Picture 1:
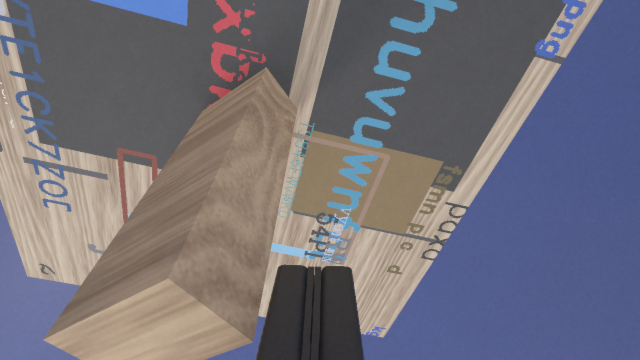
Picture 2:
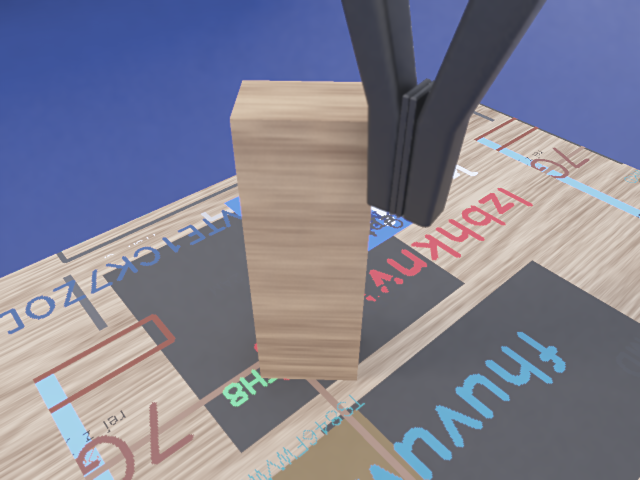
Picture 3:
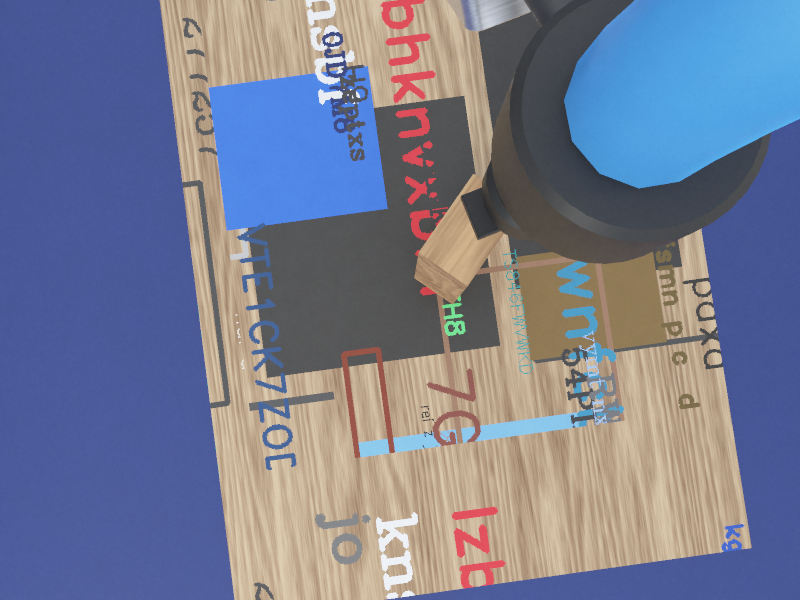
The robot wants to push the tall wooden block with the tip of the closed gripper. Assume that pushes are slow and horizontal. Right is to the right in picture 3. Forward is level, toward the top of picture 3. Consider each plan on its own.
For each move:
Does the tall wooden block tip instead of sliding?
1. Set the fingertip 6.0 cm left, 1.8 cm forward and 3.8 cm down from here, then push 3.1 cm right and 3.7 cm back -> Yes
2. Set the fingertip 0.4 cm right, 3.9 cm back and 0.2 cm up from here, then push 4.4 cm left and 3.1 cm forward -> Yes
